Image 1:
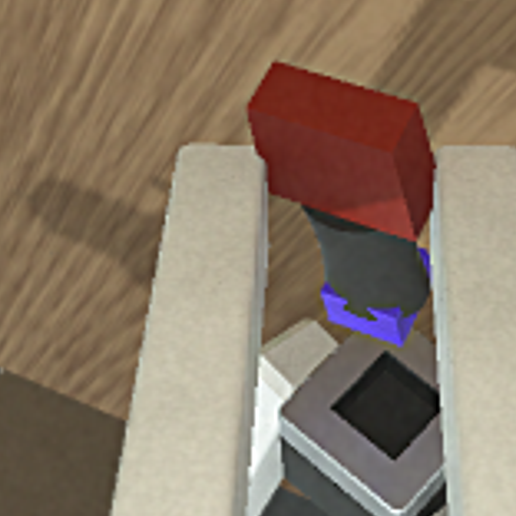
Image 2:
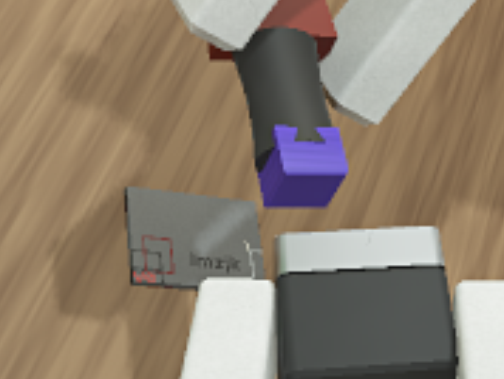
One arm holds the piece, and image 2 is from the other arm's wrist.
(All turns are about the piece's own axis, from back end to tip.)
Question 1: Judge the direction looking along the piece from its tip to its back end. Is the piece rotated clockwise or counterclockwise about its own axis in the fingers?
Counterclockwise

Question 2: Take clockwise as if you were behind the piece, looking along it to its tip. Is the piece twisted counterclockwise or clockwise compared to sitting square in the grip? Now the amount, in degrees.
25° clockwise

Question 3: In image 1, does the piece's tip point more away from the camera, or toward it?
Away
